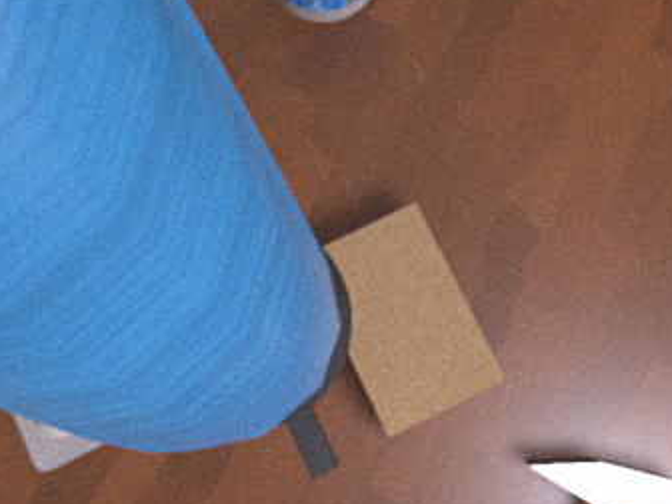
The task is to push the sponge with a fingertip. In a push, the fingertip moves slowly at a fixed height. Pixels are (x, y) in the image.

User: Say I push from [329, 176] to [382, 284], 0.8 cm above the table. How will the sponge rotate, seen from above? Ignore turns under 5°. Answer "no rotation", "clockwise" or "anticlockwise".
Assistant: no rotation
